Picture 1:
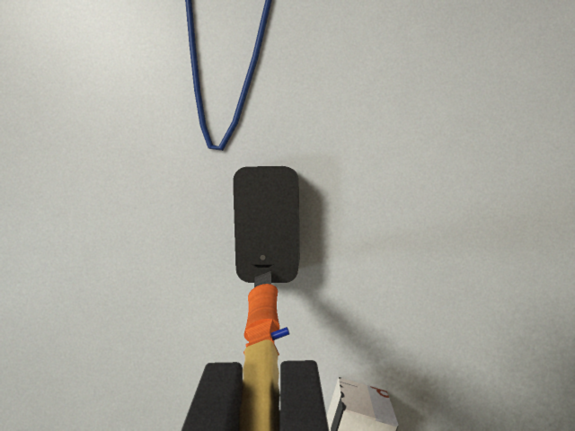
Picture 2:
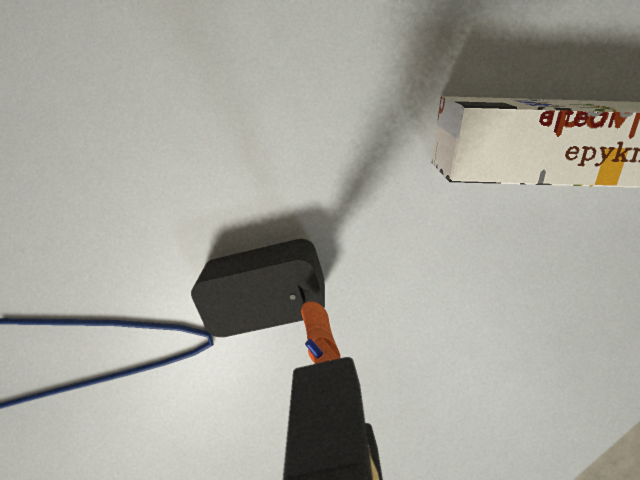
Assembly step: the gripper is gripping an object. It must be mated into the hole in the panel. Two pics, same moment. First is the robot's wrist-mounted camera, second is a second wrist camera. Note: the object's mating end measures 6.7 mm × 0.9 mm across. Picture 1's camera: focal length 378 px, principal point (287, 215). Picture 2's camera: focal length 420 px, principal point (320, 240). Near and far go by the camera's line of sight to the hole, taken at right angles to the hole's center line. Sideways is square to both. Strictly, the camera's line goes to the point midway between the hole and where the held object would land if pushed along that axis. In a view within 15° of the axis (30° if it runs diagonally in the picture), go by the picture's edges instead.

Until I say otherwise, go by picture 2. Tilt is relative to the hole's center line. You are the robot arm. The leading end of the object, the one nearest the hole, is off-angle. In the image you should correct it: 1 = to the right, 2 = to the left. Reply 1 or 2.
1
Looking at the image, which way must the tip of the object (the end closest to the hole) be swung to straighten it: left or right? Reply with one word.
right
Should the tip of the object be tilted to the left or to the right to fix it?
The tip should be tilted to the right.
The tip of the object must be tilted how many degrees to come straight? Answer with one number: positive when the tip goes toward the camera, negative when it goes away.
+9°
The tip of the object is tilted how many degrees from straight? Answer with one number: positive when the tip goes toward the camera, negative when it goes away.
-9°
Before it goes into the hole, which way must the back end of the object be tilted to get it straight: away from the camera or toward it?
The back end must be tilted 9° away from the camera.
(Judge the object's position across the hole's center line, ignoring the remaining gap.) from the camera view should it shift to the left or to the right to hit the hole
to the left
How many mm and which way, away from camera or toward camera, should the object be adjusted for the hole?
1.2 mm away from the camera.
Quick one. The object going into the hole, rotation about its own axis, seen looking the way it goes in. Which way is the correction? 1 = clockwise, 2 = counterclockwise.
1
